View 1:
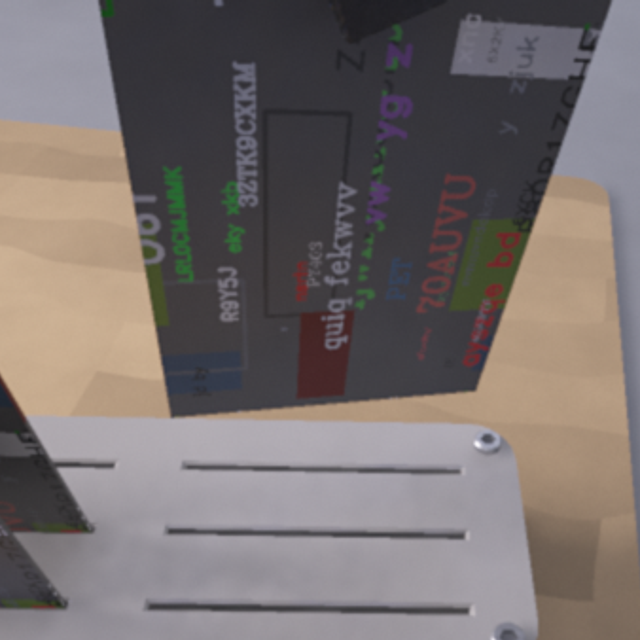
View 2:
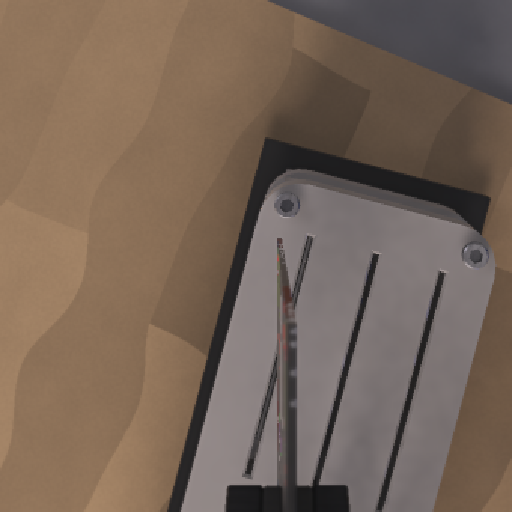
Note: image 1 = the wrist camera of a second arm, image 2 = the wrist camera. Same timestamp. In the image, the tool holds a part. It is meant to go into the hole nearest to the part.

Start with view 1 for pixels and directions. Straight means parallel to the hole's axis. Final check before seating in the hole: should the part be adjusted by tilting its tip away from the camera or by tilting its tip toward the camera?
It should be adjusted by tilting its tip 2° toward the camera.
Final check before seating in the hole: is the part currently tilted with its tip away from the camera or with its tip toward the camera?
It is tilted with its tip 2° away from the camera.
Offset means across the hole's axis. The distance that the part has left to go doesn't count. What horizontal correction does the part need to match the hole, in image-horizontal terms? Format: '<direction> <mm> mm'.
left 2.7 mm
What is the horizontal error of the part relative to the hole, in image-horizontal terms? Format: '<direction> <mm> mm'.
right 2.7 mm
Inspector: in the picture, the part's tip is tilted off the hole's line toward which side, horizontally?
Left
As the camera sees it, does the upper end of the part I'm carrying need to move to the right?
No
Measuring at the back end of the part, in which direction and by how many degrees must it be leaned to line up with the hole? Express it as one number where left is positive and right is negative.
+7°
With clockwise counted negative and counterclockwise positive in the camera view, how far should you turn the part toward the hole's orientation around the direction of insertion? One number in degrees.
-15°
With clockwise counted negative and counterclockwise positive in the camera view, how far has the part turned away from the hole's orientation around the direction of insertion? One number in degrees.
+15°
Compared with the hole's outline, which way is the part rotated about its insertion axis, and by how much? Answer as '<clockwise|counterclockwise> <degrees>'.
counterclockwise 15
